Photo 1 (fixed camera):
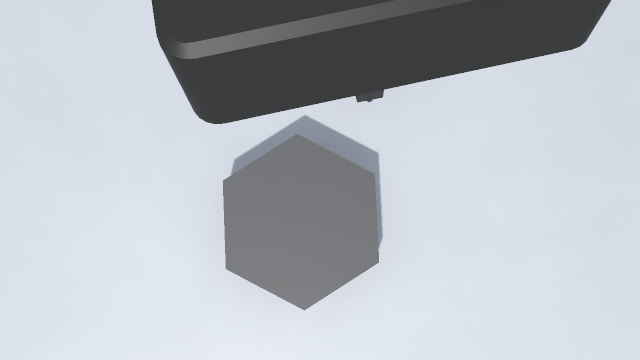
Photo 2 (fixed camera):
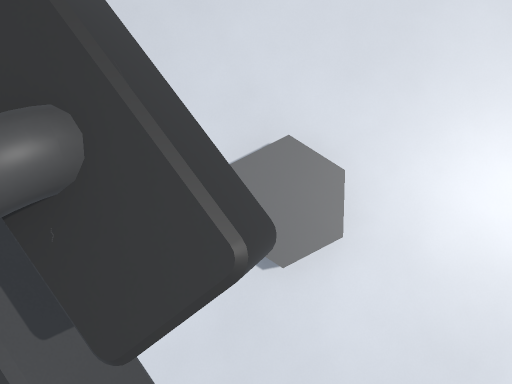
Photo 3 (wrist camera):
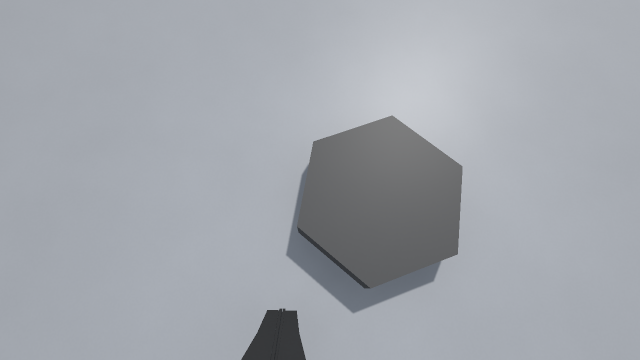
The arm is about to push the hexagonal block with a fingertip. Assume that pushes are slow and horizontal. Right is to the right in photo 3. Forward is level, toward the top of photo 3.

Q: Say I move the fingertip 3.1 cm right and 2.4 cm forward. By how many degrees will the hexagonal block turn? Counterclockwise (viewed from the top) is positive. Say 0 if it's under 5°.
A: 16

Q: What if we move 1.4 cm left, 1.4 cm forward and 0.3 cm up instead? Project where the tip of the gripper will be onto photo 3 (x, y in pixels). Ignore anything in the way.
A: [240, 282]

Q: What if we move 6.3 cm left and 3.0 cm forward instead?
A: [106, 237]

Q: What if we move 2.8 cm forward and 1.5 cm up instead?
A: [281, 238]
